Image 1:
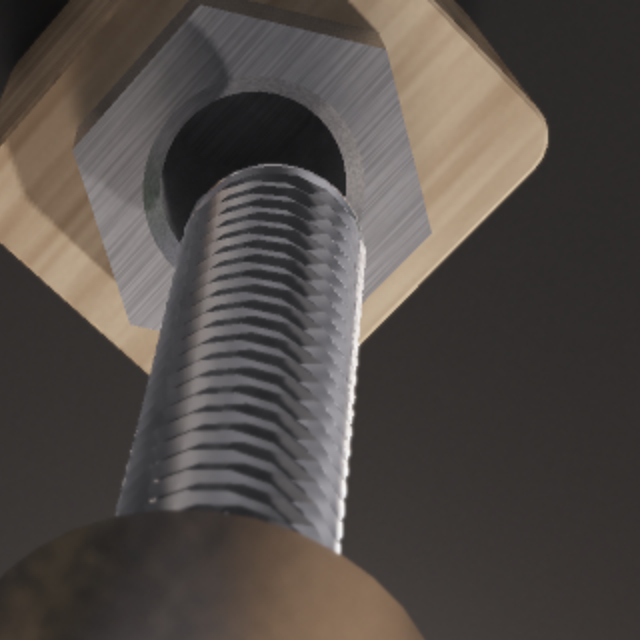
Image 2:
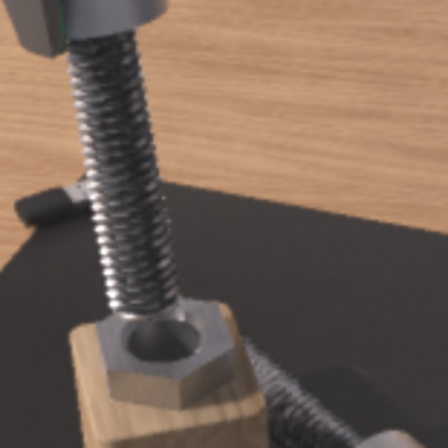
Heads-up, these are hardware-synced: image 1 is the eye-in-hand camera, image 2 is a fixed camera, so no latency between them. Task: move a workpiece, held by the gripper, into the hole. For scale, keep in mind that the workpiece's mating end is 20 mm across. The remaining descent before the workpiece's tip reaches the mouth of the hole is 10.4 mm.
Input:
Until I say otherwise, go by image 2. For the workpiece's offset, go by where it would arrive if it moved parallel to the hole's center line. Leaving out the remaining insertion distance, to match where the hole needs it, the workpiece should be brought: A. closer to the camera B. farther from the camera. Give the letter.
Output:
A

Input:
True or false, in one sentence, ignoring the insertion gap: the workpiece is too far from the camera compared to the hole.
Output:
True, it is too far from the camera.

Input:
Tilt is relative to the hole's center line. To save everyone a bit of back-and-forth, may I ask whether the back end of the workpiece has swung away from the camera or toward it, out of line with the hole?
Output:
Away

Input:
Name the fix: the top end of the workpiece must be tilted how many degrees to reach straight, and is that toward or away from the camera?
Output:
11 degrees toward the camera

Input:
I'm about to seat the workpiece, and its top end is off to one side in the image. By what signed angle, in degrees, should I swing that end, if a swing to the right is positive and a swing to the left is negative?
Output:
4°

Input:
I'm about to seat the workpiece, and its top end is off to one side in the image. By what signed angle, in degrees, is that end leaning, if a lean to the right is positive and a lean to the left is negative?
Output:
-4°
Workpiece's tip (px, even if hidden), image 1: [275, 247]
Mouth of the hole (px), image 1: [254, 191]
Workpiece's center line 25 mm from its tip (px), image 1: [256, 358]
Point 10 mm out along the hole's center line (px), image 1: [256, 214]
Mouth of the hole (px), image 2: [163, 335]
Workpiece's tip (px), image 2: [146, 305]
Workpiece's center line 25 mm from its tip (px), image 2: [132, 222]
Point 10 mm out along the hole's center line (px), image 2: [161, 307]
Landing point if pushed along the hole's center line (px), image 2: [149, 335]
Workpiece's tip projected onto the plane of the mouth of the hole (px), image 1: [271, 222]
